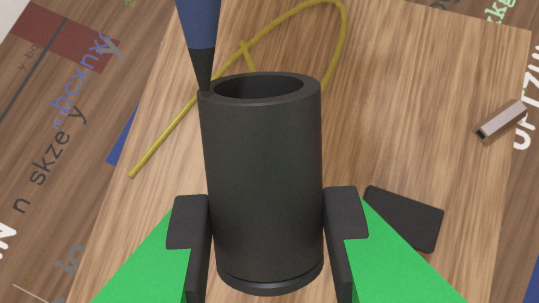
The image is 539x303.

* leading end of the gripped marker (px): (204, 90)
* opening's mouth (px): (258, 85)
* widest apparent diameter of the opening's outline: 90 px
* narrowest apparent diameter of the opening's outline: 23 px
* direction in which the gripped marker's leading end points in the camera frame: [0.02, 0.93, 0.37]
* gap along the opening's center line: 2 mm
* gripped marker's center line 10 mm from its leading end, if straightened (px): (199, 40)
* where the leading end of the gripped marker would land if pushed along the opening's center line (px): (205, 97)
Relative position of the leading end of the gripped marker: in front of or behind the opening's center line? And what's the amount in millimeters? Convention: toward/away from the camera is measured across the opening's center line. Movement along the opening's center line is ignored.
in front, 6 mm
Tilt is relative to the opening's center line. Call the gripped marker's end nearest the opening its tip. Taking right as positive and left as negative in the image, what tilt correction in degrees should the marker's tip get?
2°
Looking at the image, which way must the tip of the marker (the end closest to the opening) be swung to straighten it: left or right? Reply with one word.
right
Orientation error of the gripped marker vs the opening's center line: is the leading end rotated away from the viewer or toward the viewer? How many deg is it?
0°
